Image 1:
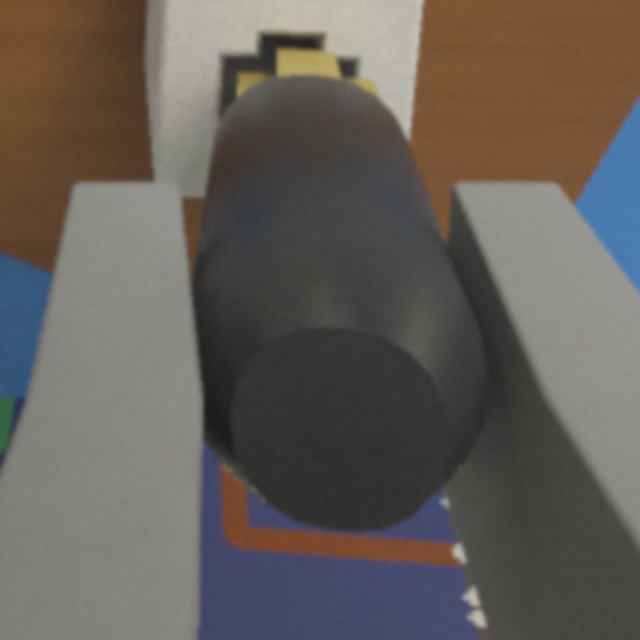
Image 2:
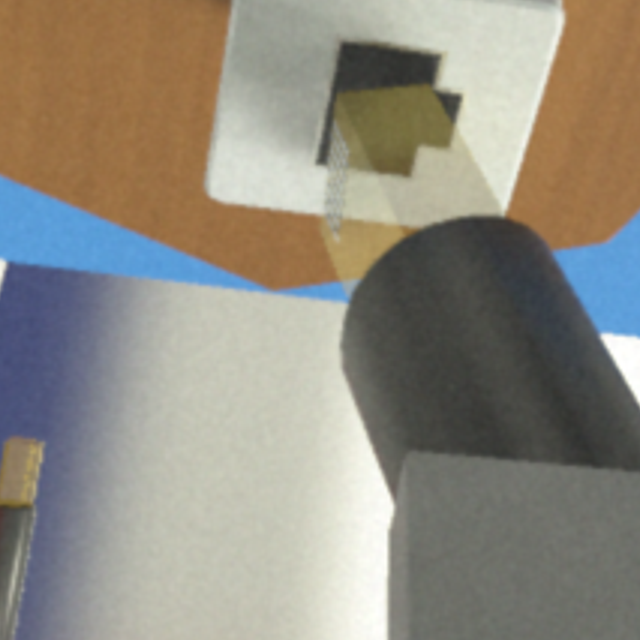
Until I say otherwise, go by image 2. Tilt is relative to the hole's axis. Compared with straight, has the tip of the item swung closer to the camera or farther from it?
farther
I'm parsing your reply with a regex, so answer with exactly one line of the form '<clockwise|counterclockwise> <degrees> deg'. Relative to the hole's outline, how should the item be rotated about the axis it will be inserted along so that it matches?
clockwise 2.0 deg
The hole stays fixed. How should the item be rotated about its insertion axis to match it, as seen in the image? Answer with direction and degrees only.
clockwise 2.0 degrees
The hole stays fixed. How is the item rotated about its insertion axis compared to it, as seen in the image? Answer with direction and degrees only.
counterclockwise 2.0 degrees
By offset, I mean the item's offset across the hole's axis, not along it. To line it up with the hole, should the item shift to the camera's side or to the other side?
the camera's side
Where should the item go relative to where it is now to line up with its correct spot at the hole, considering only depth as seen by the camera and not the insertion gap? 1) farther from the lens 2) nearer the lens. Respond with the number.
2
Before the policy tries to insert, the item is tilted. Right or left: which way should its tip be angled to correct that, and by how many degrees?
Right, 18.6 degrees
